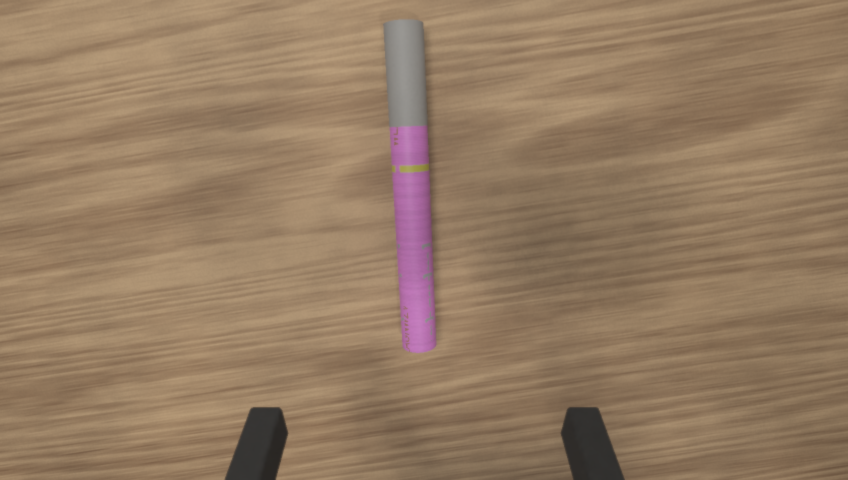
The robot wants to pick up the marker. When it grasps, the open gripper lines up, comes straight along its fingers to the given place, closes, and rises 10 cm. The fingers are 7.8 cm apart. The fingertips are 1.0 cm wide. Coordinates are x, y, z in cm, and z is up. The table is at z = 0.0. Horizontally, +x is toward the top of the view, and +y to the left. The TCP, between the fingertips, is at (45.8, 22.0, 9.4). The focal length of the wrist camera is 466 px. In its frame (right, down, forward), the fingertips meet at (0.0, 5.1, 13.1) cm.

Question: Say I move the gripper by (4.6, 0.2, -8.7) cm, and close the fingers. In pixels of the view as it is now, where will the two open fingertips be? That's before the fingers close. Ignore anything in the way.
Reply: (330, 207) and (508, 206)

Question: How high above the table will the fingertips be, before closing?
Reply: 0.8 cm

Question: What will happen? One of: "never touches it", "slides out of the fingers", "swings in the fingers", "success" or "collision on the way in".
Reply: success

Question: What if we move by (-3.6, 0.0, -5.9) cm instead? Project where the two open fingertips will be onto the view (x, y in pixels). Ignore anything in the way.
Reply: (331, 412) and (516, 411)

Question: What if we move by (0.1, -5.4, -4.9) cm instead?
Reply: (462, 340) and (666, 340)

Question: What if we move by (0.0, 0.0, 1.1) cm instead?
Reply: (273, 446) and (575, 446)

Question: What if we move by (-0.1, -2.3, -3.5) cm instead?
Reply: (378, 364) and (598, 364)
